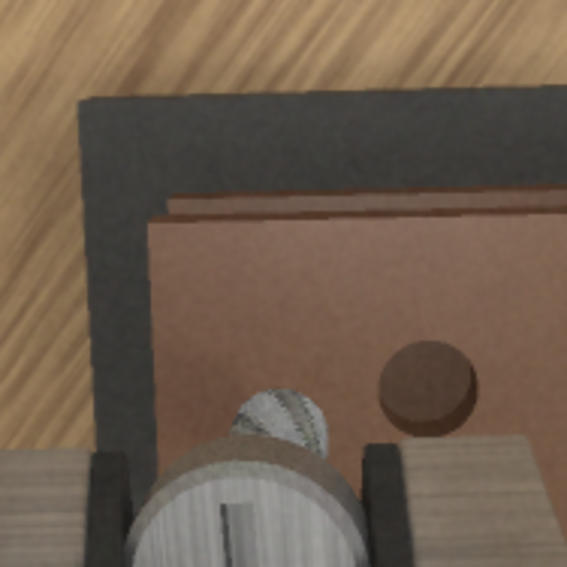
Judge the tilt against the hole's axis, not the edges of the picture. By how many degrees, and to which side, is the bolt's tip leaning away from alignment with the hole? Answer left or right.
3 degrees, right
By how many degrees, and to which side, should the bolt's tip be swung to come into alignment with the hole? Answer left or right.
3 degrees, left
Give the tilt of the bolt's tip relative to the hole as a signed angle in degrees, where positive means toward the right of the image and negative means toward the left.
+3°
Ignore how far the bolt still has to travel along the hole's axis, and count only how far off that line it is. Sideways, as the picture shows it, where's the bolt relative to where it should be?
Too far left
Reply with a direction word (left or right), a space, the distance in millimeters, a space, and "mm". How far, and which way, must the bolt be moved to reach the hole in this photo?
right 12.4 mm
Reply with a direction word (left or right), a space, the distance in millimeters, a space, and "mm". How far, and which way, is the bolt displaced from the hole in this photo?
left 12.4 mm
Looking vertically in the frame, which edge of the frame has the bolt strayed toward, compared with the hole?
The bottom edge
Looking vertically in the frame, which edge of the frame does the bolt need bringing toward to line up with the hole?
The top edge
